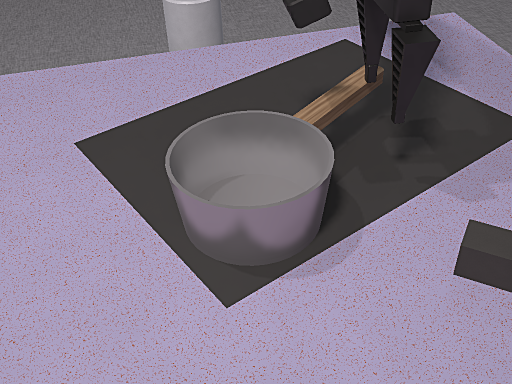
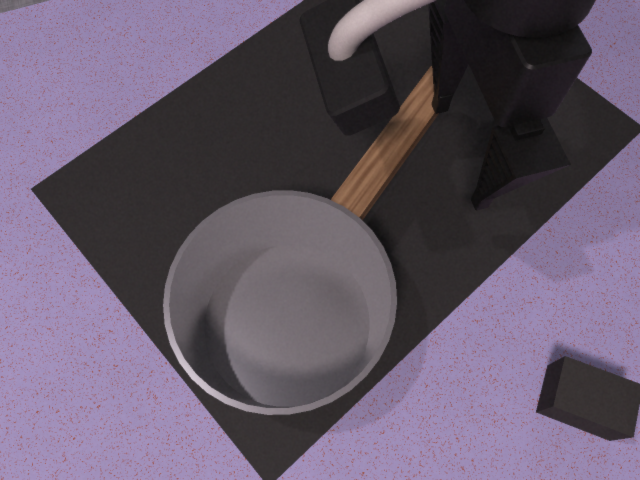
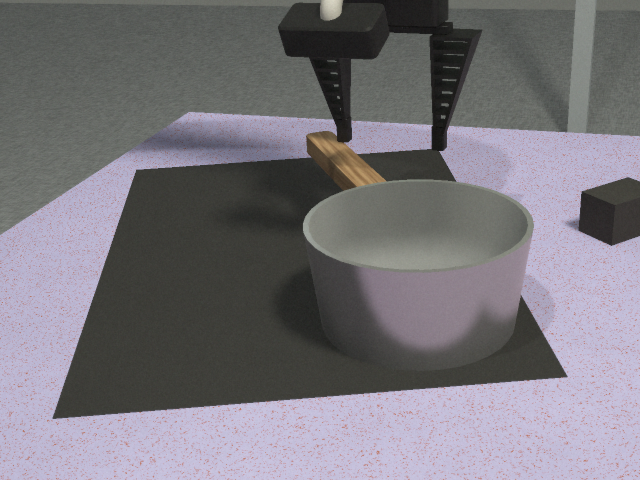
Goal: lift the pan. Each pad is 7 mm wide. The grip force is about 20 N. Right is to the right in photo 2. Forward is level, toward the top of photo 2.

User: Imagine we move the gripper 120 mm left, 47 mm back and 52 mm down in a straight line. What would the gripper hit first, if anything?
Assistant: The pan
